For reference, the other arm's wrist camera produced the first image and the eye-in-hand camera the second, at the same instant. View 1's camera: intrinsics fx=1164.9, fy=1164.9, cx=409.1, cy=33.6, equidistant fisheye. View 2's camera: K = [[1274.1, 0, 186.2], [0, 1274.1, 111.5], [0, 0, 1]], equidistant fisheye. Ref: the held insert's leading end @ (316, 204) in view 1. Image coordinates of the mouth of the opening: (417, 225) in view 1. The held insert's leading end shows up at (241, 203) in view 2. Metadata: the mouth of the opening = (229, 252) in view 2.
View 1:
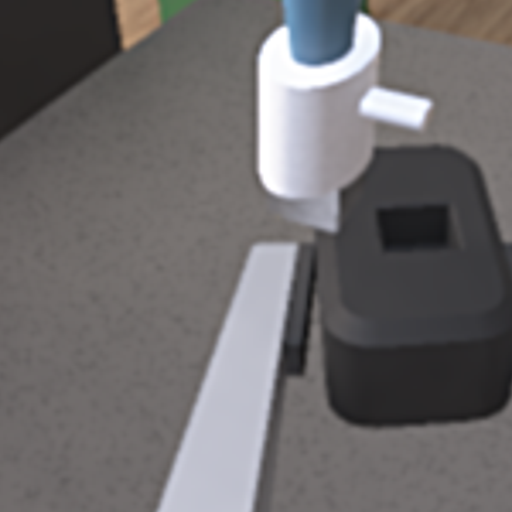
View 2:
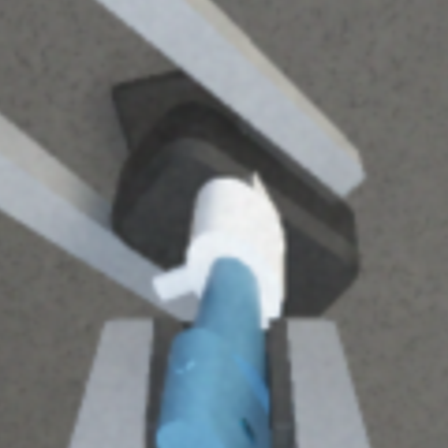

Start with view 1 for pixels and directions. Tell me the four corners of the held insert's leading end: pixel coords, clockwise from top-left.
(299, 178), (361, 195), (335, 232), (270, 214)

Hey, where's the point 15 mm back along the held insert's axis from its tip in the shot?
(320, 92)

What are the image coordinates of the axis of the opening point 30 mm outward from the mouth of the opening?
(421, 11)

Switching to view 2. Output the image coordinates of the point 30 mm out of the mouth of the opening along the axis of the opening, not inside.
(224, 363)

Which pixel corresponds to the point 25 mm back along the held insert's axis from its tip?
(232, 302)

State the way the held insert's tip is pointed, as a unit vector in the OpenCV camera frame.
[0.08, -0.46, 0.88]

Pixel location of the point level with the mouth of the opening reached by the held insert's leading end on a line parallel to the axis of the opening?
(242, 174)

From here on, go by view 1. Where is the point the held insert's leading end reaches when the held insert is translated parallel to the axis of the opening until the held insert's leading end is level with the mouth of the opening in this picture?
(319, 268)

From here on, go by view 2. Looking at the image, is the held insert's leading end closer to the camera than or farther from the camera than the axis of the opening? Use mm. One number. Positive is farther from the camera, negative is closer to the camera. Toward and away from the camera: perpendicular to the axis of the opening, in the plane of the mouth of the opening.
-14.5

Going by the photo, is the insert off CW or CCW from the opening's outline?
It's off 26.1° CW.

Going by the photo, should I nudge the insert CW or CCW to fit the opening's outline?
Nudge it 26.1° CCW.

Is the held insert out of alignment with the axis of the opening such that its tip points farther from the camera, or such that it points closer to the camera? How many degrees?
2.5° closer

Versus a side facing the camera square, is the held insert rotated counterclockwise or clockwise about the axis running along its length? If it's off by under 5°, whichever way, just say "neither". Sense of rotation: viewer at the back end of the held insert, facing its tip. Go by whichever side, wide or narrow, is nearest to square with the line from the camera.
Counterclockwise

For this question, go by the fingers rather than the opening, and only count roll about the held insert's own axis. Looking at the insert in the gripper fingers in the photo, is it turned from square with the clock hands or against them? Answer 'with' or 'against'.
against

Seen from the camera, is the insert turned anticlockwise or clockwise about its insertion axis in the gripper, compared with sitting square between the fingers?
Anticlockwise
